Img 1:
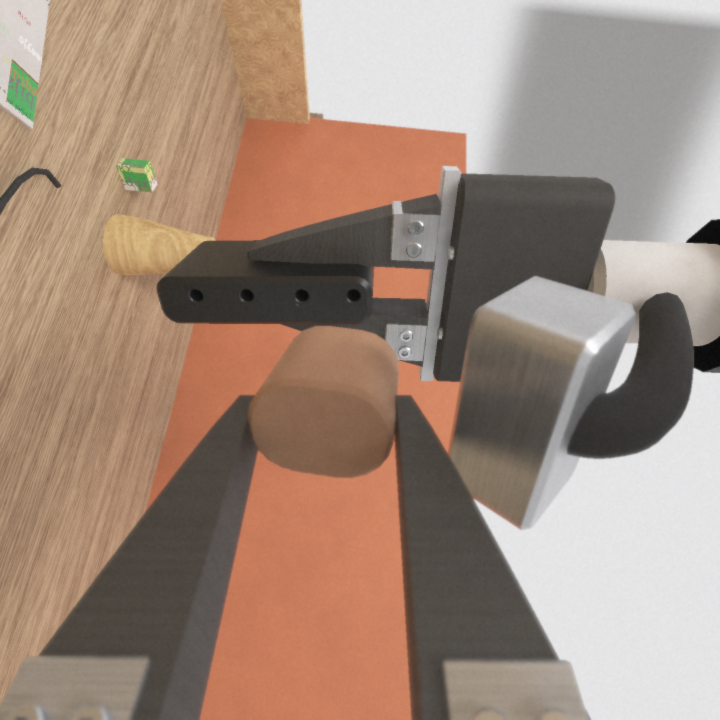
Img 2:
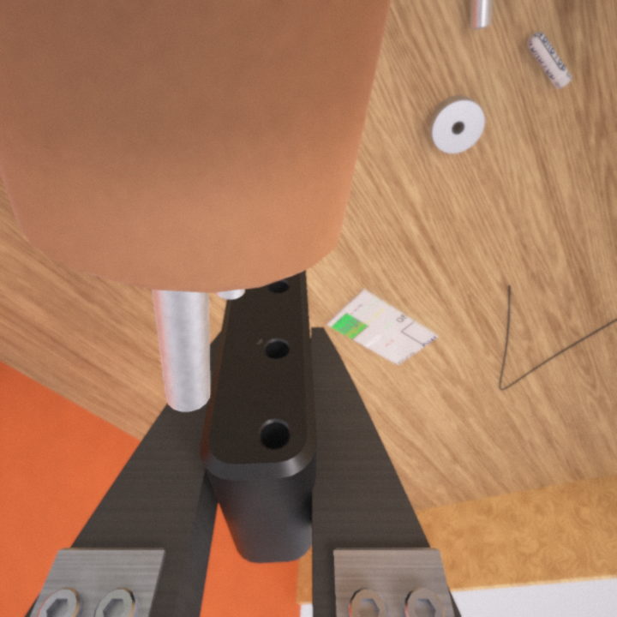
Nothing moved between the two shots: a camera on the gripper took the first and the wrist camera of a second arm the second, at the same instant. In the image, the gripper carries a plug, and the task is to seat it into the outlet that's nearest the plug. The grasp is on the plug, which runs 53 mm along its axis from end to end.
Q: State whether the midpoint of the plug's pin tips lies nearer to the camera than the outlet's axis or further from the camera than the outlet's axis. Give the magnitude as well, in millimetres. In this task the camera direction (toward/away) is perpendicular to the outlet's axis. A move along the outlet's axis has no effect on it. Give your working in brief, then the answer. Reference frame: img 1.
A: Img 1: tip at (350, 343), outlet at (327, 296)
Img 2: tip at (212, 336), outlet at (275, 386)
Let g be the gap along the axis, d the offset away from img 1's camera, and s the offset to the right in img 1
s ≈ 10.8 mm
In img 1 it looks 12.9 mm out along the axis: 0.43 g + 0.9 d - 0.07 s = 12.9
In img 2 it looks 6.9 mm out along the axis: 0.6 g + 0.24 d - 0.76 s = 6.9
Solving: g = 23.6 mm, d = 3.9 mm
Answer: Further, 3.9 mm

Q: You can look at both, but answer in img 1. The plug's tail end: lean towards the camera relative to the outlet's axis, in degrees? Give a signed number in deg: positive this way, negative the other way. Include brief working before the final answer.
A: If it were straight, the plug would be seen about 31° from end-on
It's seen about 23° from end-on
Its tail end leans 31 - 23 = 8° nearer to the camera, so its tip points further from the camera
Answer: 8

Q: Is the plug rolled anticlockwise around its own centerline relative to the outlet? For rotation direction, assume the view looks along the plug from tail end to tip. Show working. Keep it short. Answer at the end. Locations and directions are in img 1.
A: Across its tip, its midline runs from (315, 339) to (385, 348)
Matched to the outlet, that would run from (315, 342) to (385, 344)
So it's rolled about 6° clockwise
Answer: No

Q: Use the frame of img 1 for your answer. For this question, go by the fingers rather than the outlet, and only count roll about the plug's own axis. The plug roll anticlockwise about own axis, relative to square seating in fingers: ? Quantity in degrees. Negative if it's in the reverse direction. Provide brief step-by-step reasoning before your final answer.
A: Across its tip, its midline runs from (315, 339) to (385, 348)
Square in the fingers, that would run from (315, 342) to (385, 344)
So it's rolled about 6° clockwise
Answer: -6
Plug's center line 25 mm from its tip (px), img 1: (338, 377)
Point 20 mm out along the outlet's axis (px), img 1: (320, 321)
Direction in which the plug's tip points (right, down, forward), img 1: [0.11, -0.41, 0.91]
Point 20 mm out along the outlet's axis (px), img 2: (268, 304)
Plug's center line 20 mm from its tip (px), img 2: (210, 174)
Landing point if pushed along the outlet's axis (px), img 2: (236, 436)
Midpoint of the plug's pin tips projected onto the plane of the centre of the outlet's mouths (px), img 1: (354, 311)

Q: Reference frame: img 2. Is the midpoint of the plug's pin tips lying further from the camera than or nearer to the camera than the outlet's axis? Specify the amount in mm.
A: Nearer, 8.3 mm

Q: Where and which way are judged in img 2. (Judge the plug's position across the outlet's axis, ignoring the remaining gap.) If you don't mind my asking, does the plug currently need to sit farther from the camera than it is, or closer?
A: farther
